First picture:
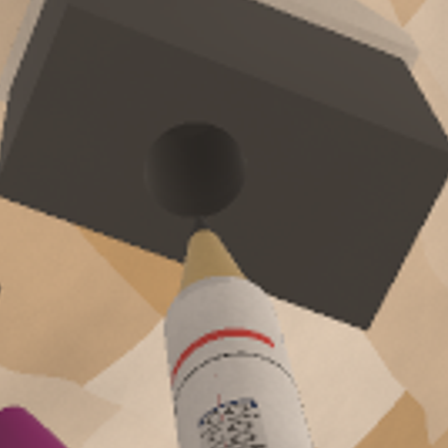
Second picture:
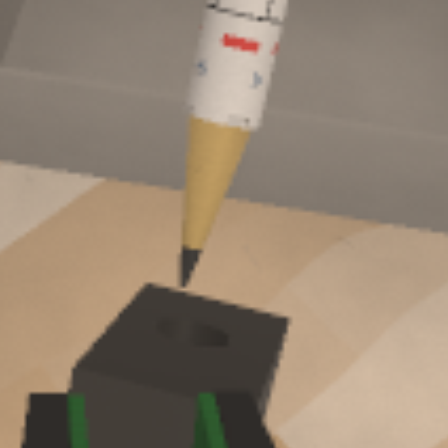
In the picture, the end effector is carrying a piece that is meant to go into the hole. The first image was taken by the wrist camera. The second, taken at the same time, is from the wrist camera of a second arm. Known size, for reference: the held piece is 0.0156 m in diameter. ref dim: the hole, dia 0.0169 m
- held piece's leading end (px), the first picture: [199, 220]

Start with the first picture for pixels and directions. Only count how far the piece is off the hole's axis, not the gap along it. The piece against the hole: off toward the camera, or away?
away

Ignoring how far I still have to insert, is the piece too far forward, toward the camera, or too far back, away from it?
It's too far back.
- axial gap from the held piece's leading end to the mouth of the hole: 9.7 mm
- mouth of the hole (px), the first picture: [194, 170]
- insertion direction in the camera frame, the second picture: [-0.18, 0.96, 0.20]
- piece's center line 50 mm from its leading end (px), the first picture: [230, 376]
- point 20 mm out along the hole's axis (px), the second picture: [213, 242]
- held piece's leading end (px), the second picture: [182, 286]
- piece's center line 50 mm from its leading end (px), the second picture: [236, 53]
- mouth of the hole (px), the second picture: [192, 332]
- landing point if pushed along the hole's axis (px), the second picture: [172, 330]

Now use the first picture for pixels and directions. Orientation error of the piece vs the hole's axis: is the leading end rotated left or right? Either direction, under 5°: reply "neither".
neither
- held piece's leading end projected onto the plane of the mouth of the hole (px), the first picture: [195, 196]
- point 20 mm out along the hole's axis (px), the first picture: [202, 221]
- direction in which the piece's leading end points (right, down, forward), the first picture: [-0.03, -0.39, 0.92]
